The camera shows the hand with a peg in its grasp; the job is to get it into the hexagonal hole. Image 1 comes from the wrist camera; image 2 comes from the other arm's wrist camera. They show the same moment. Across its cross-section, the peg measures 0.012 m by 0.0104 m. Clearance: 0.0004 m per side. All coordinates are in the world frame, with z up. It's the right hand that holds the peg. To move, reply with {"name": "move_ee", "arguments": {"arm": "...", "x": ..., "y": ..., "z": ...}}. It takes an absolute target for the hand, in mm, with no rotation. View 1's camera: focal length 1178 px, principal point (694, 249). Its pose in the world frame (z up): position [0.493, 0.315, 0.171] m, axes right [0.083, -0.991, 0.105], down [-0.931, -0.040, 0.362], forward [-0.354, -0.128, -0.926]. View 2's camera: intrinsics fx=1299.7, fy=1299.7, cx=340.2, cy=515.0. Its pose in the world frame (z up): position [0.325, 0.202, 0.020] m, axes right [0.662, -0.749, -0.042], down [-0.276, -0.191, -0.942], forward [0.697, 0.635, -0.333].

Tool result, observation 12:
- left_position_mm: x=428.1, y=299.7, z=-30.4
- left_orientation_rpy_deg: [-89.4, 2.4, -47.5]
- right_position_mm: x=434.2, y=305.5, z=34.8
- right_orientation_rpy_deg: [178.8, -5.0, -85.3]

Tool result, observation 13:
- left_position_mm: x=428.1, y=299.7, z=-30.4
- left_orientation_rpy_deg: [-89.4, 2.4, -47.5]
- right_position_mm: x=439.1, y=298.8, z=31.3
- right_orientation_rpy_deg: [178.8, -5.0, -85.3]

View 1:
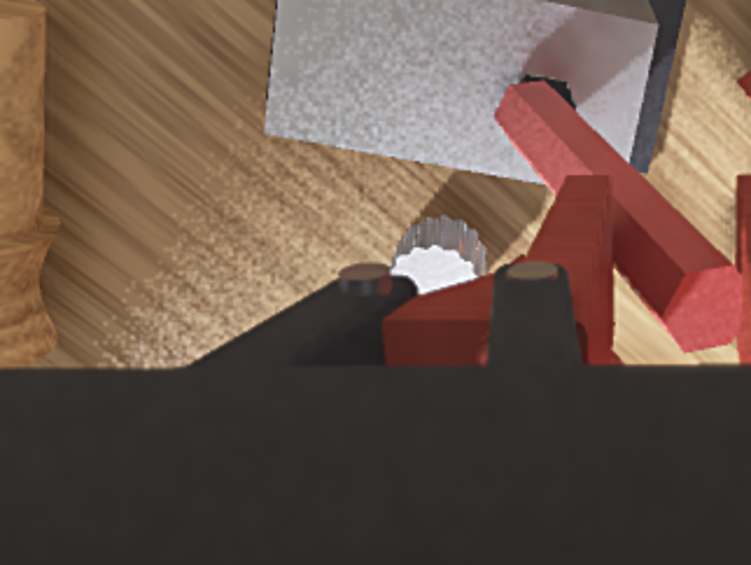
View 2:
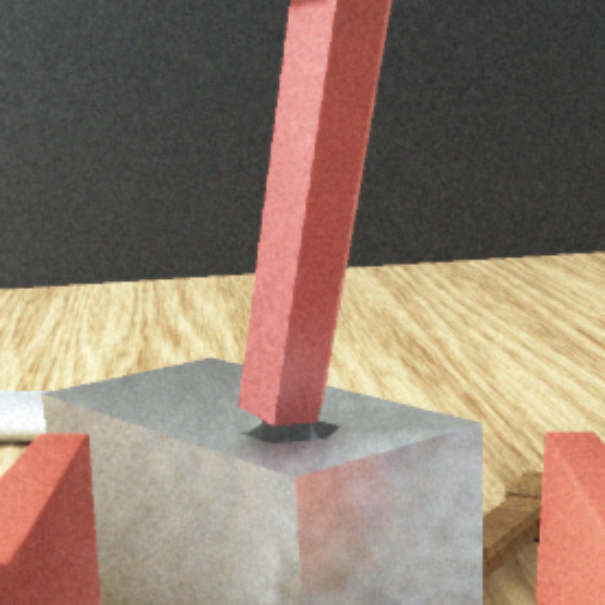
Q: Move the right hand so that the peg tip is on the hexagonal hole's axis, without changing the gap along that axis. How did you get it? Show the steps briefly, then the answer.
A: Now at x=439.1, y=298.8, z=31.3
Move by x=-0.4, y=-2.1, z=0.0
x: 439.1 - 0.4 = 438.7
y: 298.8 - 2.1 = 296.7
z: 31.3 + 0.0 = 31.3
Answer: {"name": "move_ee", "arguments": {"arm": "right", "x": 438.7, "y": 296.7, "z": 31.3}}
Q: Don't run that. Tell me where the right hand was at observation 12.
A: x=434.2, y=305.5, z=34.8
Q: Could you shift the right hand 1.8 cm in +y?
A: {"name": "move_ee", "arguments": {"arm": "right", "x": 439.1, "y": 316.8, "z": 31.3}}
